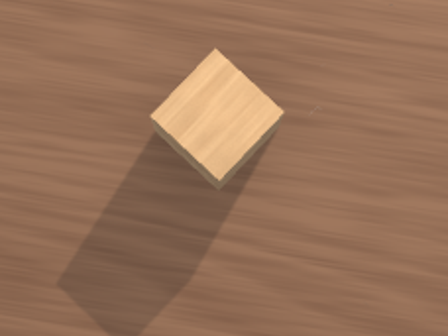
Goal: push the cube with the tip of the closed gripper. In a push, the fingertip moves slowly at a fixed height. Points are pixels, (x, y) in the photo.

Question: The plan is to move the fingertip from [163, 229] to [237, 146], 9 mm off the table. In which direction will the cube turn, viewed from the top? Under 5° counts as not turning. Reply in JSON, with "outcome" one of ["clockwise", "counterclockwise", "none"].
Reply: {"outcome": "counterclockwise"}
